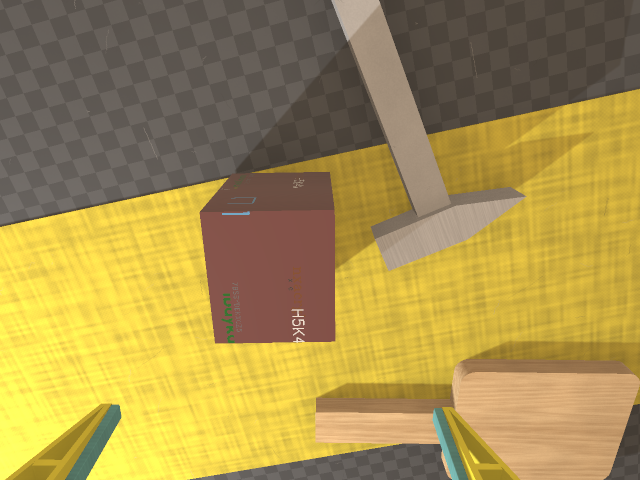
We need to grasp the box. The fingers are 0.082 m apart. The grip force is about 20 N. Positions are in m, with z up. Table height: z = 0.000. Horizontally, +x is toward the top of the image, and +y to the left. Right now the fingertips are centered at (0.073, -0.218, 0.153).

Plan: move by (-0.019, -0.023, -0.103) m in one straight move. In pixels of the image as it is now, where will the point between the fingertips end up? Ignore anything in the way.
(343, 292)

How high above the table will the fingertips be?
0.050 m

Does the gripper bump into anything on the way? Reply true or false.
true

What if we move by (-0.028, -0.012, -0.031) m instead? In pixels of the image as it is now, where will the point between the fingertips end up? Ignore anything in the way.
(322, 413)

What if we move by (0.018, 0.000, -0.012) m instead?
(279, 329)
